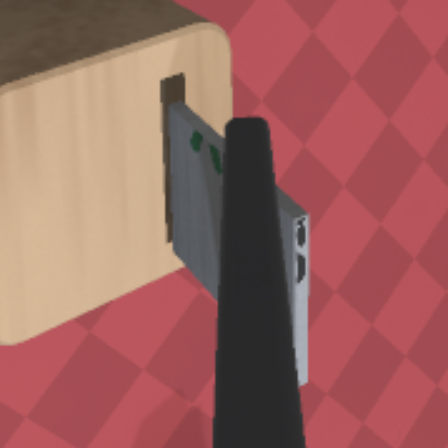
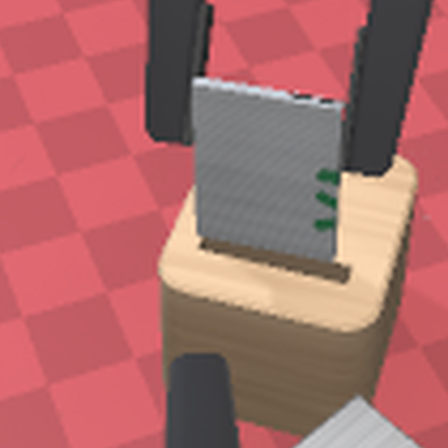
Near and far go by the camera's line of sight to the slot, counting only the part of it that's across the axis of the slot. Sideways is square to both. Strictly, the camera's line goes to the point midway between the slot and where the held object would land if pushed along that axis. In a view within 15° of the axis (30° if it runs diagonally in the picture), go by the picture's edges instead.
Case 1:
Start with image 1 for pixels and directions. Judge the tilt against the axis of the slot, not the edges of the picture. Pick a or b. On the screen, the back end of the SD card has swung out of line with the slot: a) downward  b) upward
a

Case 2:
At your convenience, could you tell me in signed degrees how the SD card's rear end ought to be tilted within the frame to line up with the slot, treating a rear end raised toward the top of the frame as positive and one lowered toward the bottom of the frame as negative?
+5°

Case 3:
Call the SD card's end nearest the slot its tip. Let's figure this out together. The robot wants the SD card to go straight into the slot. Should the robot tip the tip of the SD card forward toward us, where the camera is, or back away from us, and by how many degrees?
Forward toward us, 2 degrees.

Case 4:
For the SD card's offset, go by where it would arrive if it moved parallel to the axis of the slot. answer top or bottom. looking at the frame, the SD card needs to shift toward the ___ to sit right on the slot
top

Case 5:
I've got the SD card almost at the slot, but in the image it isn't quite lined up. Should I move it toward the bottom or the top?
top

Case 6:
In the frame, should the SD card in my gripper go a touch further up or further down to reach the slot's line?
up
